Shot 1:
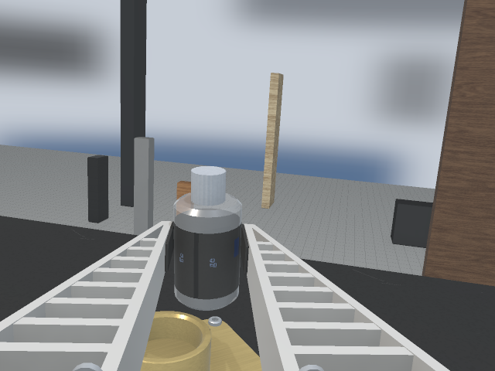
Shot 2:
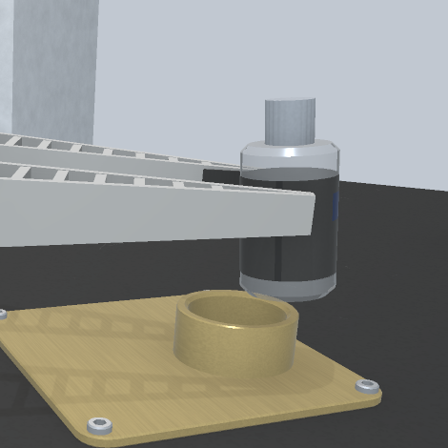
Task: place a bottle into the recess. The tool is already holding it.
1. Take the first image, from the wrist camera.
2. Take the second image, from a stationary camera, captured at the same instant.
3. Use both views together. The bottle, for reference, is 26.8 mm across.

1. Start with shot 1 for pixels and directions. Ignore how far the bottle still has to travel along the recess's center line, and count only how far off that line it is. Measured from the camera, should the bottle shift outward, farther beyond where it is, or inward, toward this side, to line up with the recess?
Inward

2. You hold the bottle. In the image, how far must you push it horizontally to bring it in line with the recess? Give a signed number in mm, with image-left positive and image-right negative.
+17 mm

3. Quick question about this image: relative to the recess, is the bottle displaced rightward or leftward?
It's displaced rightward.

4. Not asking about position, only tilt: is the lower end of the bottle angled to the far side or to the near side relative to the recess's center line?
Far side

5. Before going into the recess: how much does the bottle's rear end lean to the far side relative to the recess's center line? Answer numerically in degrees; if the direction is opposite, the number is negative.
-5

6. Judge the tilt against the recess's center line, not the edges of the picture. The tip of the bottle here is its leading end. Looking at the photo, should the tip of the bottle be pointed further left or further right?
It should be pointed further left.
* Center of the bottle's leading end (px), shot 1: (206, 295)
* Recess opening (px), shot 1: (164, 333)
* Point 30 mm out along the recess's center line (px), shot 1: (165, 263)
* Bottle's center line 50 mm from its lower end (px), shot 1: (208, 181)
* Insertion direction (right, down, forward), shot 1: [-0.06, 0.98, 0.21]
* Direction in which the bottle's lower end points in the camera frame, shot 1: [-0.04, 0.95, 0.30]
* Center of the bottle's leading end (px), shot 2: (287, 290)
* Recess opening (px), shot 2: (237, 307)
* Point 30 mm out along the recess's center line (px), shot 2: (246, 213)
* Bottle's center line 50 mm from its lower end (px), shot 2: (289, 115)
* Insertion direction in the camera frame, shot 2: [-0.03, 0.95, 0.30]
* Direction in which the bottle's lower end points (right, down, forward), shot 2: [0.05, 0.96, 0.26]
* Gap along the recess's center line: 11 mm
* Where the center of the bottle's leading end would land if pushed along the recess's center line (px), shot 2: (282, 327)
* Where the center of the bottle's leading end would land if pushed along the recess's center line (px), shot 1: (205, 319)

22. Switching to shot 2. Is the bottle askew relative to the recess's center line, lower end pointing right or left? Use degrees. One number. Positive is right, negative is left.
5

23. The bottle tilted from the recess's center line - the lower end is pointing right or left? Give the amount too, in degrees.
Right, 5 deg
